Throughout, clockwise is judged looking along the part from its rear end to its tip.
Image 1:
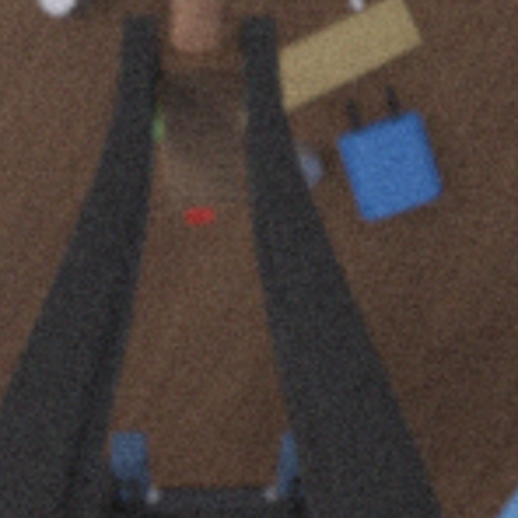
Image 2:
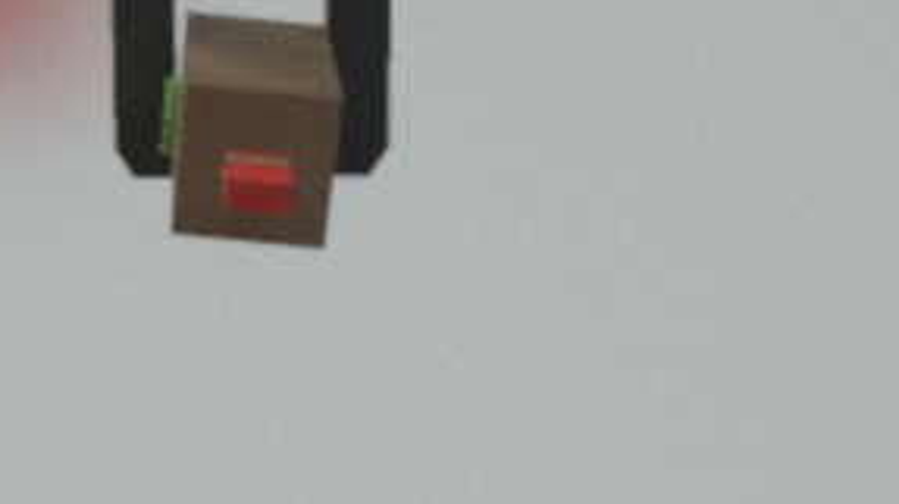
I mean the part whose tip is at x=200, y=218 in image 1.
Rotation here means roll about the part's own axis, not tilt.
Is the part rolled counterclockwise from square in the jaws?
Yes
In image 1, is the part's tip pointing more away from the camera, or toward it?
Away
